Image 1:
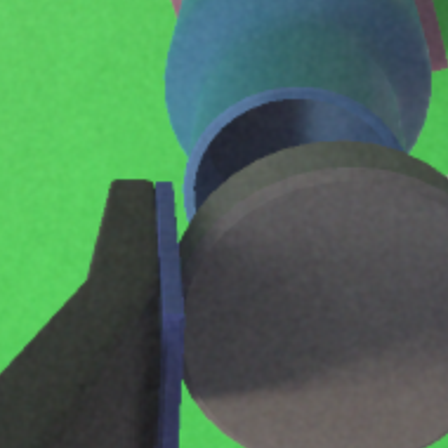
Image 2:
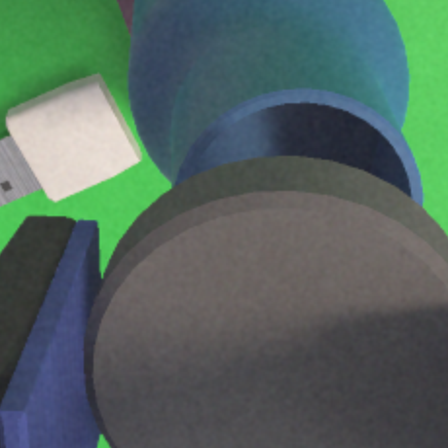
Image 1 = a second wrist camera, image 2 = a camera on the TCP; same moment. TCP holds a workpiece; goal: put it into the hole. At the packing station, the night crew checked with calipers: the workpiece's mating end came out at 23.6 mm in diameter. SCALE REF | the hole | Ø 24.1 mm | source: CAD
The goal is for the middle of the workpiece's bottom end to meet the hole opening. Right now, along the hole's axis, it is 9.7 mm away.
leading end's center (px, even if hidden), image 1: (312, 229)
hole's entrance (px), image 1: (296, 195)
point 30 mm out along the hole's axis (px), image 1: (296, 310)
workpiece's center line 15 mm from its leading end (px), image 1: (330, 288)
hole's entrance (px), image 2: (299, 212)
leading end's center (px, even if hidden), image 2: (291, 253)
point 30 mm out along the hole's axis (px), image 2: (333, 356)
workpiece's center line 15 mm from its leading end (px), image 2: (287, 327)
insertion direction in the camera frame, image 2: [-0.13, -0.50, 0.85]
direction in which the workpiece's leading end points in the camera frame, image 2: [-0.02, -0.51, 0.86]
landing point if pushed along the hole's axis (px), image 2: (282, 213)
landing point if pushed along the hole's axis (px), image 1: (311, 196)
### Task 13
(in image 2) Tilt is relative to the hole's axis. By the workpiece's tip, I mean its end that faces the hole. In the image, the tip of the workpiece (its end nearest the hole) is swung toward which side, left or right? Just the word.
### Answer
right
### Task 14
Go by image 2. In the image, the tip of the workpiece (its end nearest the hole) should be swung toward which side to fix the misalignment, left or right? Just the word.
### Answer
left
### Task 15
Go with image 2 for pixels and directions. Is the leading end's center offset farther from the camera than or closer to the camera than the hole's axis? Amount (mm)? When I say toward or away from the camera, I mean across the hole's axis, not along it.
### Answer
0 mm
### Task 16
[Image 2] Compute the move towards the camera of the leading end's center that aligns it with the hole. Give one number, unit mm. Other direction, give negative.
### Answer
0
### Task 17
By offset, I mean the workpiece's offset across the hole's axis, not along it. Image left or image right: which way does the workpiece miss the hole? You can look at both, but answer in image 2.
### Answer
Image left
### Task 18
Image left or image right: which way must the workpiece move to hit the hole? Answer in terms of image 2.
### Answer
Image right
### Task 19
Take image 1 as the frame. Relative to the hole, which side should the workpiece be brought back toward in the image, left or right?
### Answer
Left
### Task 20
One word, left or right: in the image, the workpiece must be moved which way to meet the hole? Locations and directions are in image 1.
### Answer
left
